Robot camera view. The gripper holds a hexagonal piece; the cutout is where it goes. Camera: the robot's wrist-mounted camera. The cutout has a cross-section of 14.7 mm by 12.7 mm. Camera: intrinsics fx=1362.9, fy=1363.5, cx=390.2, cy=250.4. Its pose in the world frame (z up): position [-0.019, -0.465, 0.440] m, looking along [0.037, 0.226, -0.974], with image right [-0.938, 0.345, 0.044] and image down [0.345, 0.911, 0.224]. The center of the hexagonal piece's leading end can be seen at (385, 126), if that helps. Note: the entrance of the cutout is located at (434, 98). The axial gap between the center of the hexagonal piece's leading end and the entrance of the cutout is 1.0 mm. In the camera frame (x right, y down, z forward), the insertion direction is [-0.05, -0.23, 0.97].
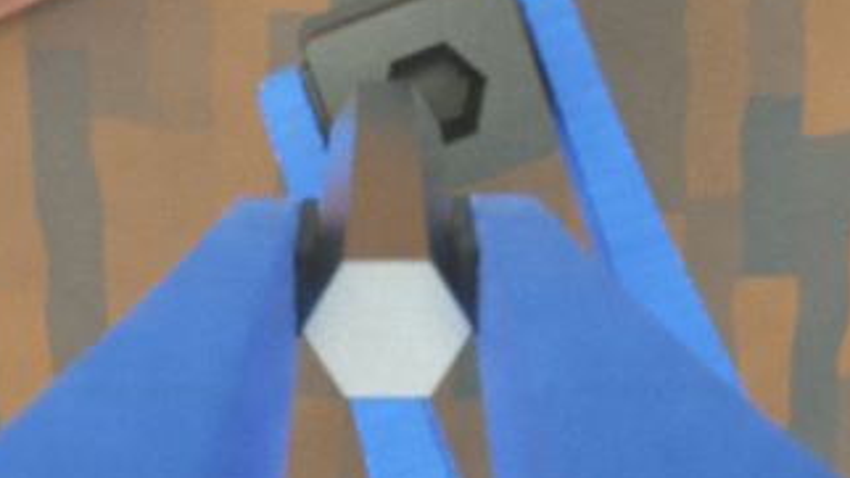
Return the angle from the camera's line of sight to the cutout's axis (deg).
8
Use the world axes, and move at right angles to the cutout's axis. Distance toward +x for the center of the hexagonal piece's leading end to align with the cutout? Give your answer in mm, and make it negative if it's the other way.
-7
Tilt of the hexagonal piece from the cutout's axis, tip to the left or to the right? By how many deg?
2° right
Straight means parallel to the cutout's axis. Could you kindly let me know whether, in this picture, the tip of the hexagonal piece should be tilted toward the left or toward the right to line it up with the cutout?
The tip should be tilted toward the left.
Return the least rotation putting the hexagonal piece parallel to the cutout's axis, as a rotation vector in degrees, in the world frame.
[5, -4, 0]
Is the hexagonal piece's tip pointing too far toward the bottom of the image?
No
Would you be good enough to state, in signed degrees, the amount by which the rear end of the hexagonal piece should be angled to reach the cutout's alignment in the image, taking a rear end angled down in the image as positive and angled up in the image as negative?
-6°
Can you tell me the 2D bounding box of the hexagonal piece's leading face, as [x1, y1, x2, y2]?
[334, 80, 435, 171]
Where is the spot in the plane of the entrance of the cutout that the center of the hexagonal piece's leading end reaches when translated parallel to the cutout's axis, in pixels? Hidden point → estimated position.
(385, 125)
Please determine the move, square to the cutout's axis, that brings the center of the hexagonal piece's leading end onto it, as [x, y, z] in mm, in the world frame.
[-7.3, -1.1, 0.0]
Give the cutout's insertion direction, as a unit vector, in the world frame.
[0.00, -0.01, -1.00]
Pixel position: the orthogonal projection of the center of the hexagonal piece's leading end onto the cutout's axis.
(434, 99)
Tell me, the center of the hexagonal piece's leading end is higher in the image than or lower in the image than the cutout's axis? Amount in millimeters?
4 mm lower
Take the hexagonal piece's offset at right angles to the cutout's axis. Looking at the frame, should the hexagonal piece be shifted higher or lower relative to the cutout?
Higher
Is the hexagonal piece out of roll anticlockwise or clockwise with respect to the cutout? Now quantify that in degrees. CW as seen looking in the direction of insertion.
20° clockwise
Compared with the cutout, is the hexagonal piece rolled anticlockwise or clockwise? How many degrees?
20° clockwise
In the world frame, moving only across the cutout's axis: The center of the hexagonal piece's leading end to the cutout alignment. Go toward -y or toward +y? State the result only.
-y
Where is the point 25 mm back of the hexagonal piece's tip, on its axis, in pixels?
(385, 182)
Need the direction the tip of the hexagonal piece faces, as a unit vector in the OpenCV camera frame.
[-0.01, -0.34, 0.94]
